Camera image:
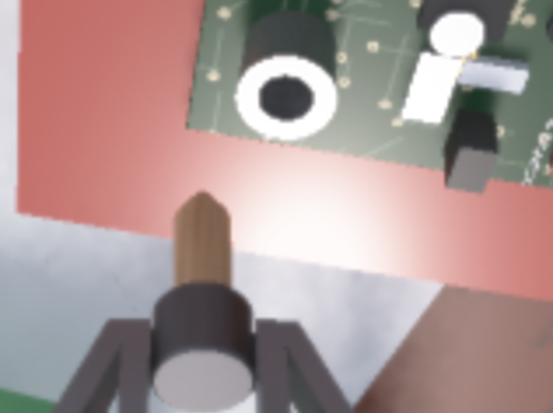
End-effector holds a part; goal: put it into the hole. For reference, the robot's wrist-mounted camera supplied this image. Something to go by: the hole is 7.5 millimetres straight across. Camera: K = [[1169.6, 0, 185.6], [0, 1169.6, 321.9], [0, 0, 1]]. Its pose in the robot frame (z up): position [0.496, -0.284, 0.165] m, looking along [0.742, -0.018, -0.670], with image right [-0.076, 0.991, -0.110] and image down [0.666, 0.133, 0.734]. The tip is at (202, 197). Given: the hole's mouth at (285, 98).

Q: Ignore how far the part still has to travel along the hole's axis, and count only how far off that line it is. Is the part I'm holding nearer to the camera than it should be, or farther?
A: It's farther than it should be.

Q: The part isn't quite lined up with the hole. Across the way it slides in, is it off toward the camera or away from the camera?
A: away

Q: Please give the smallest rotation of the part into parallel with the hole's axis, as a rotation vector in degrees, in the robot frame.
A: [6, 1, 0]

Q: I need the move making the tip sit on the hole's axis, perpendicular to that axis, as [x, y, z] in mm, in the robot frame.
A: [-10.4, 8.9, 0.0]

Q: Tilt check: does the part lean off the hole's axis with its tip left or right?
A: left

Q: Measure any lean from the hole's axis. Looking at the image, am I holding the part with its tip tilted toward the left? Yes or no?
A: Yes

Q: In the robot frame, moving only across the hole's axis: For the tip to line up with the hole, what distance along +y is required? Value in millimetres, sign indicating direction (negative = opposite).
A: 8.9

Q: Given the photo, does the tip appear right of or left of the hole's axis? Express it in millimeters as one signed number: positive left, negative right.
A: 9.1

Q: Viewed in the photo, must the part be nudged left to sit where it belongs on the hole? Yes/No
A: No
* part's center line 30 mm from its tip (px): (203, 377)
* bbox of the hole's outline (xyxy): [256, 74, 315, 122]
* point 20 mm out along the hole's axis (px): (276, 204)
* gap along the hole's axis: 8.9 mm
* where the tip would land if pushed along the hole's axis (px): (209, 153)
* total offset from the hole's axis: 13.7 mm
